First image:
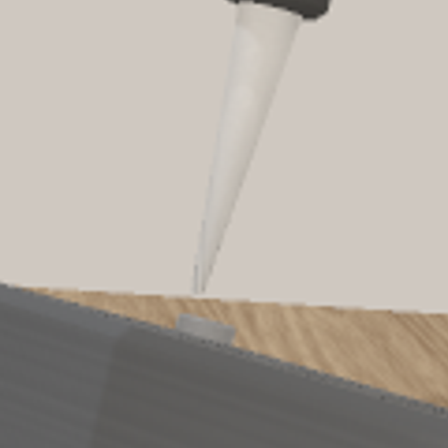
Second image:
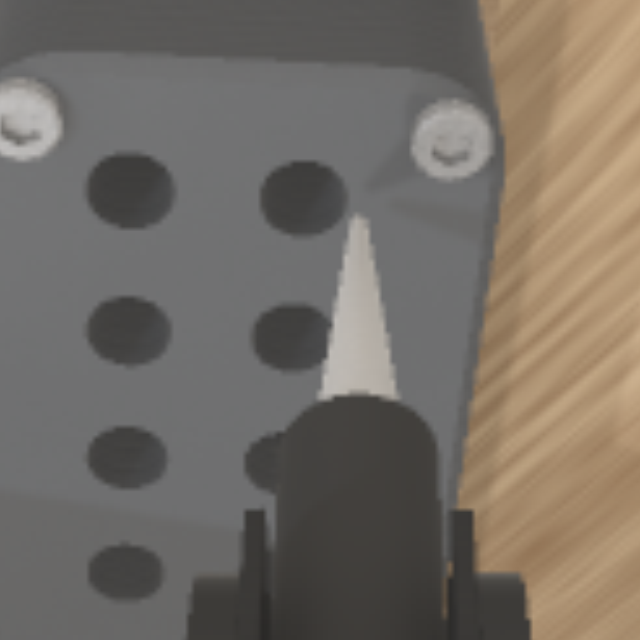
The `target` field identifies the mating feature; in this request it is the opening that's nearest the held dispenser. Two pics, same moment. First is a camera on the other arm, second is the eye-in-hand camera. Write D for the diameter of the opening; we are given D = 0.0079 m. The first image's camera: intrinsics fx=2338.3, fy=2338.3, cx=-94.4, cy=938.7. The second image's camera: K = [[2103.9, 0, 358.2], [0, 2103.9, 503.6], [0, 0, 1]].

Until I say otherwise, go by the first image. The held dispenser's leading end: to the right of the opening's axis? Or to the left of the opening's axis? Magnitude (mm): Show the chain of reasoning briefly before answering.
Tip at (196, 293), opening at (157, 326)
Gap along the axis ≈ 4.5 mm
Pushed straight in, it lands at (185, 333)
Its miss has a component of 29.1 px to the right
Scale that way ≈ 8.91 px/mm
Offset = 29.1 / 8.91 = 3.3 mm
=> 3.3 mm right
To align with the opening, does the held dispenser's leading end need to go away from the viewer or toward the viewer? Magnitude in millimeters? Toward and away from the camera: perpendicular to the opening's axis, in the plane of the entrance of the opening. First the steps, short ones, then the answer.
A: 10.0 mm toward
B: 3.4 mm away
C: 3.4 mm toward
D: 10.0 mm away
The first image: tip at (196, 293), opening at (157, 326)
The second image: tip at (358, 223), opening at (303, 199)
Let g be the gap along the axis, d the offset away from the first image's camera, and s the offset to the right in the first image
s ≈ 3.3 mm
In the first image it looks 4.5 mm out along the axis: 1.0 g + 0.01 d = 4.5
In the second image it looks 4.7 mm across the axis (right is positive): 0.68 d + 0.73 s = 4.7
Solving: g = 4.5 mm, d = 3.4 mm
=> C
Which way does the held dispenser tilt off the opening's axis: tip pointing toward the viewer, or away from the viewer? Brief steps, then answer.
If it were straight, the held dispenser would be seen about 90° from end-on
It's seen about 88° from end-on
Its rear end leans 90 - 88 = 2° toward the viewer, so its tip points away from the viewer
=> away
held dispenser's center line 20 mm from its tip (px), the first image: (244, 109)
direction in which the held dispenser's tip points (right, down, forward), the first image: [-0.22, 0.92, 0.31]
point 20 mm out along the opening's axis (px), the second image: (309, 333)
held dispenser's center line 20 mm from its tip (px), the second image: (358, 363)
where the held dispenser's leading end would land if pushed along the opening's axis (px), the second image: (356, 195)
